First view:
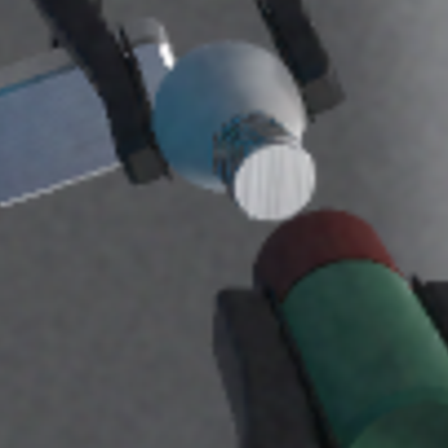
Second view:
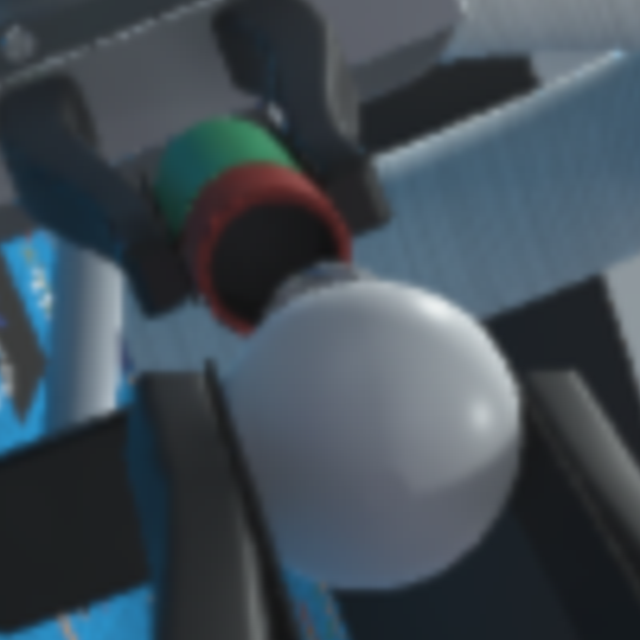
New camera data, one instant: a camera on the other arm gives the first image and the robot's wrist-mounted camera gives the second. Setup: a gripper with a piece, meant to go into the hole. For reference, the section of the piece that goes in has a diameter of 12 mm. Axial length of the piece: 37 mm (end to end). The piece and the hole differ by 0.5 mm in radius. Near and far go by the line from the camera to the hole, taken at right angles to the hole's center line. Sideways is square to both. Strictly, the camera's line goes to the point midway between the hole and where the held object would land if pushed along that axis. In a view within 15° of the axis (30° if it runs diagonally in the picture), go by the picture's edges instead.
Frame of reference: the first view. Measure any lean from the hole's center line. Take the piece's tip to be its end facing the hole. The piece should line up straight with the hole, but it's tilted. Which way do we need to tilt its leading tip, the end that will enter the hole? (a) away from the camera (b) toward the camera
b
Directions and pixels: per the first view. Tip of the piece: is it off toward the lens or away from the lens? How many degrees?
Away from the lens, 3°
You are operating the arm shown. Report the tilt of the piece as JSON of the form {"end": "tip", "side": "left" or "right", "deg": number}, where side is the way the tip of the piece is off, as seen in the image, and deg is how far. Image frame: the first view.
{"end": "tip", "side": "right", "deg": 4}
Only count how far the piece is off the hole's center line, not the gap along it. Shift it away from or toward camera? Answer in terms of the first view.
Toward
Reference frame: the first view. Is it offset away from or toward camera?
Away
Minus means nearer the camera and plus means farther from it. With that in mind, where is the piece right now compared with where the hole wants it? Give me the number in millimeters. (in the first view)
+1 mm
